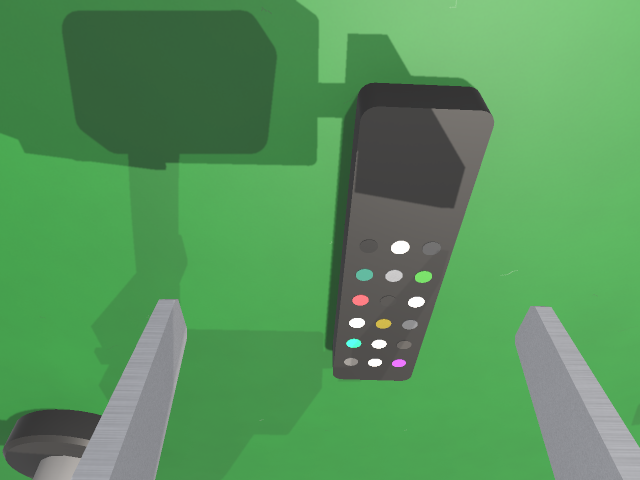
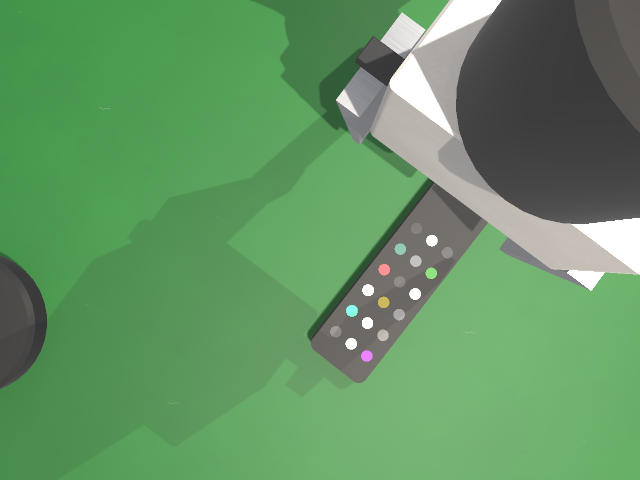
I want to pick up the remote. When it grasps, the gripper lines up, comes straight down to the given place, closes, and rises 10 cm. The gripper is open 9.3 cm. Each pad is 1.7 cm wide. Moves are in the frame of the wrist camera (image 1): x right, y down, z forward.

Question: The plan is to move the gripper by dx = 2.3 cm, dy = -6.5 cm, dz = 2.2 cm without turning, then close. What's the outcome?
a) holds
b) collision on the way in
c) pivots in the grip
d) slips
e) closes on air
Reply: a

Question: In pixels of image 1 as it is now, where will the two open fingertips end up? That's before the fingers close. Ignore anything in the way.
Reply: [273, 101] and [563, 107]
